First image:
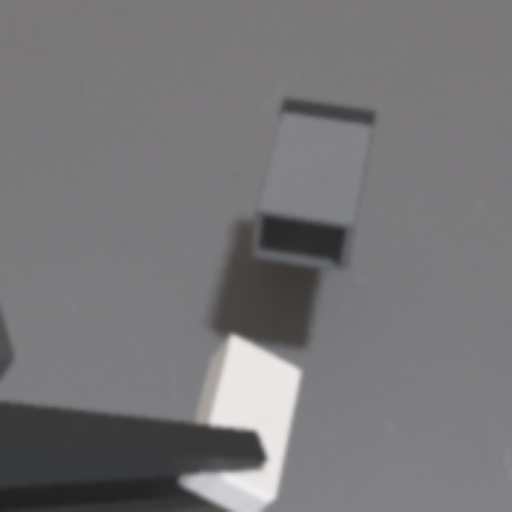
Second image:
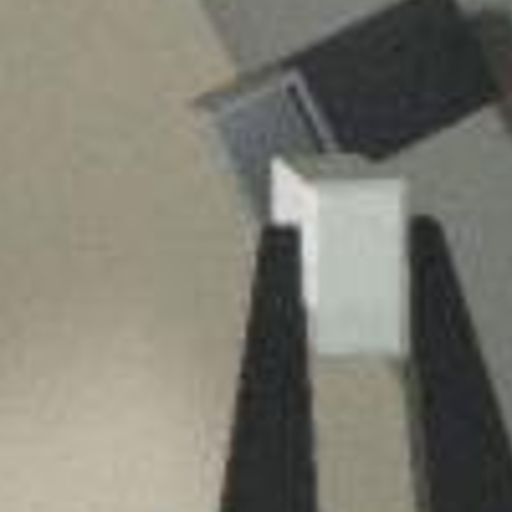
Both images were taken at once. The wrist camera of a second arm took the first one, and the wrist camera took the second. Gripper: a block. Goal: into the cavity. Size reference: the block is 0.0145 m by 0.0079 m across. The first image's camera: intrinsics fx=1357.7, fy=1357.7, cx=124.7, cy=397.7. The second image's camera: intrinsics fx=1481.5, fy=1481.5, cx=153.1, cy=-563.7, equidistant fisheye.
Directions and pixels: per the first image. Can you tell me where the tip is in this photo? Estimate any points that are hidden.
[256, 361]
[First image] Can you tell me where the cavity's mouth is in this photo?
[301, 241]
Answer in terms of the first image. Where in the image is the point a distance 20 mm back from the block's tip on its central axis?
[237, 441]
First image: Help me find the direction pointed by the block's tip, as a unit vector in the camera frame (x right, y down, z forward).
[0.23, -0.71, 0.67]
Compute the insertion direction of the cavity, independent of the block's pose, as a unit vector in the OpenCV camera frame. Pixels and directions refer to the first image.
[0.23, -0.71, 0.67]
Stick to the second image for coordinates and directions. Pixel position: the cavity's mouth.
[285, 161]
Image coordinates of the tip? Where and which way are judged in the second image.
[313, 226]
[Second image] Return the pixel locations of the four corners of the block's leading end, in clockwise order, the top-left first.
[281, 163], [345, 161], [346, 287], [281, 290]
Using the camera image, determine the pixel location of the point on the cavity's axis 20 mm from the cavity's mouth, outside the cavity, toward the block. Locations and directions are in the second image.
[301, 174]
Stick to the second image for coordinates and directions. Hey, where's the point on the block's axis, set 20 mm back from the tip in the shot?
[339, 252]
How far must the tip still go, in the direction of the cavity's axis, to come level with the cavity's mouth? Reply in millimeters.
38.2 mm
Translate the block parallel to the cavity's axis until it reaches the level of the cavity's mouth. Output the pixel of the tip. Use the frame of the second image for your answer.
[280, 190]
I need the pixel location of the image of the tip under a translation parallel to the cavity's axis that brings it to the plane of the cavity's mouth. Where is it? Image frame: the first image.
[287, 230]
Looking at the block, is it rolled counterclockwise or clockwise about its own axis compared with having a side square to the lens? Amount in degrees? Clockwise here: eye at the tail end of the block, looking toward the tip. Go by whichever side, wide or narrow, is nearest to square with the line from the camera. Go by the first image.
21° clockwise
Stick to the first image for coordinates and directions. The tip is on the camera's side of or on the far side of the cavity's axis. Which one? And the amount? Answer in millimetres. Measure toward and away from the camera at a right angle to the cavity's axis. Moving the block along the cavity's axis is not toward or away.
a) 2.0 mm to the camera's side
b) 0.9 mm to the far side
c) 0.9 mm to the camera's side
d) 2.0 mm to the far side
a
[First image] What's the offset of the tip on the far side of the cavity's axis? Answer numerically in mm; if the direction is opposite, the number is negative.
-2.0
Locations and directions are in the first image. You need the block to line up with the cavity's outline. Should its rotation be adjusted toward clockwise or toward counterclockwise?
It should be adjusted toward counterclockwise.
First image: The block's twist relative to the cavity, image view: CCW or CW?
CW
